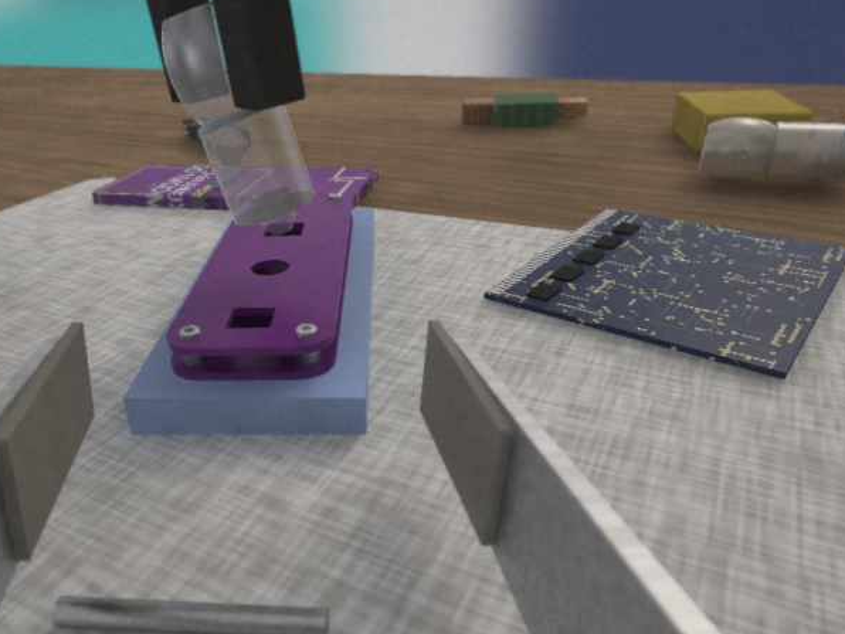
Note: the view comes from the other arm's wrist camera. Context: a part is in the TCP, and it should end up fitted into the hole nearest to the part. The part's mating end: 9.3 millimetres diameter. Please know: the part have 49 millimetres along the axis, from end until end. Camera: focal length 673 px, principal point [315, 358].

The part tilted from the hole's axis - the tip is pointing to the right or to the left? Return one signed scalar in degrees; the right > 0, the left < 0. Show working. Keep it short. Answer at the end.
Tip at [282, 230]
30 mm back along its center line: [235, 101]
If it were straight, that would be at [270, 95]
The difference has a component of 35.9 px to the left
At about 4.7 px/mm, that's 35.9 / 4.7 = 7.6 mm
Its tail end leans asin(7.6 / 30) = 15° that way, so its tip points to the right
So: 15
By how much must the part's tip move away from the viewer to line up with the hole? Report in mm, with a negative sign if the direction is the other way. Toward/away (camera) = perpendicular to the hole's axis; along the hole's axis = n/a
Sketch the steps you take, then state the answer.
Tip at [282, 230], hole at [270, 267]
Gap along the axis ≈ 10.7 mm
Pushed straight in, it lands at [286, 273]
Its miss has a component of 7.4 px toward the viewer
Scale that way ≈ 1.58 px/mm
Offset = 7.4 / 1.58 = 4.7 mm
So: 4.7
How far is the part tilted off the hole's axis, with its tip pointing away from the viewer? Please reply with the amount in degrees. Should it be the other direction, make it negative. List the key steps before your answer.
If it were straight, the part would be seen about 71° from end-on
It's seen about 75° from end-on
Its tail end leans 75 - 71 = 4° away from the viewer, so its tip points toward the viewer
So: -4
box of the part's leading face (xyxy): [273, 226, 292, 235]
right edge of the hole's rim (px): [289, 265]
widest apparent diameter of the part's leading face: 20 px
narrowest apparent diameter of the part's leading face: 5 px
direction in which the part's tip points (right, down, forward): [0.32, 0.84, 0.44]
